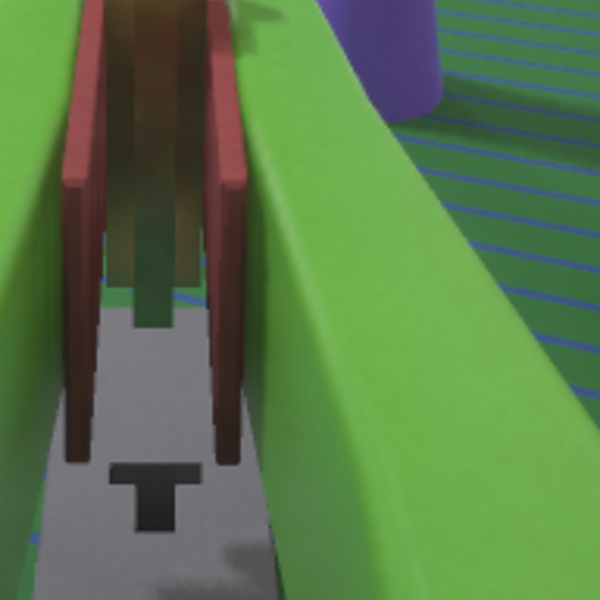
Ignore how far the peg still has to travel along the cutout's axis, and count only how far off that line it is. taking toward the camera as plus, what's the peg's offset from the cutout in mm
+2 mm

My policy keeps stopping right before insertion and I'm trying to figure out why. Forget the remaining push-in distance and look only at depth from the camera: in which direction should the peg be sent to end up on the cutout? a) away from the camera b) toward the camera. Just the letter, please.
a
